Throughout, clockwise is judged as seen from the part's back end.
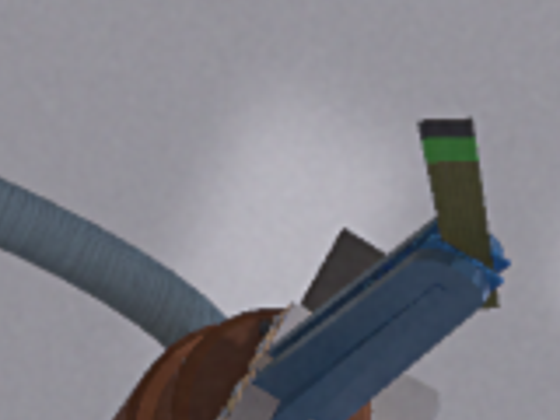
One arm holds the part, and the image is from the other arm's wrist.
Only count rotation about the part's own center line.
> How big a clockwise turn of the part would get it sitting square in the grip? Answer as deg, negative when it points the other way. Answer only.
-19.7
